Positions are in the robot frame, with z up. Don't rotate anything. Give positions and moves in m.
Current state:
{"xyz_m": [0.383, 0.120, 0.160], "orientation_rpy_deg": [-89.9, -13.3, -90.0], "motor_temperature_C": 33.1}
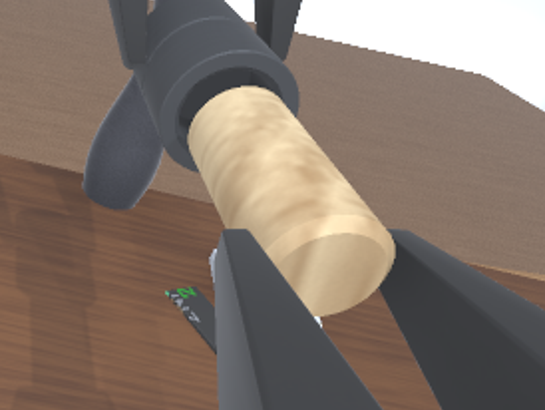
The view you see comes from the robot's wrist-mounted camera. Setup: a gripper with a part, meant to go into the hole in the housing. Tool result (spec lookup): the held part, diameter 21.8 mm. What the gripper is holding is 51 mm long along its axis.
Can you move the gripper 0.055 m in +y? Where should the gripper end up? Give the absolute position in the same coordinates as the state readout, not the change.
[0.383, 0.175, 0.160]
